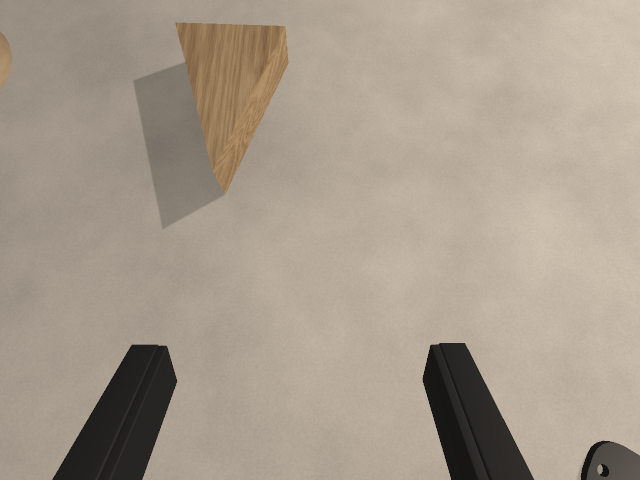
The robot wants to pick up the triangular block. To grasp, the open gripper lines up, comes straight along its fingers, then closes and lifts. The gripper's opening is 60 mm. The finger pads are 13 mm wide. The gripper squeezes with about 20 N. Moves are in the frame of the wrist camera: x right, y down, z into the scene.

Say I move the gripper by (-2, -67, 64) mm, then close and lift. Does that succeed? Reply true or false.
false

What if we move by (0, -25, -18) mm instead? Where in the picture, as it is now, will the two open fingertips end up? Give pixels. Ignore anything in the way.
(135, 259) and (452, 259)

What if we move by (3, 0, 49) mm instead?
(232, 319) and (395, 319)

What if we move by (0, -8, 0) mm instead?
(173, 328) and (425, 327)

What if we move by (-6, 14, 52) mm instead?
(211, 356) and (372, 355)

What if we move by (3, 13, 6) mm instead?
(192, 406) and (429, 404)
